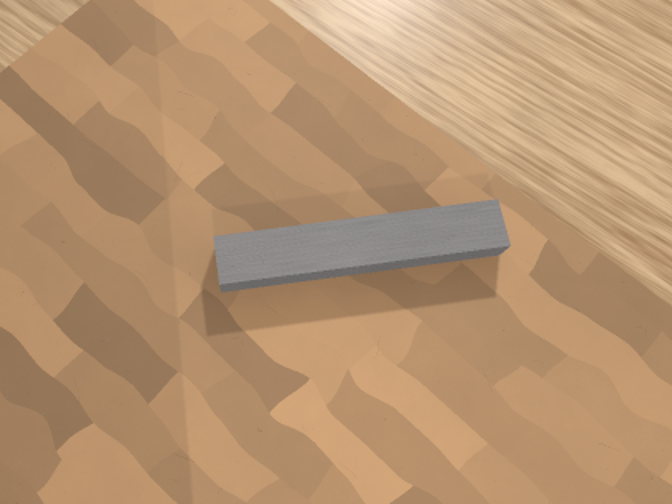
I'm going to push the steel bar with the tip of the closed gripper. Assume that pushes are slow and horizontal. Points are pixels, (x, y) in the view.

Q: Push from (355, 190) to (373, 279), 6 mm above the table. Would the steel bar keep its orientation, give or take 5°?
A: No
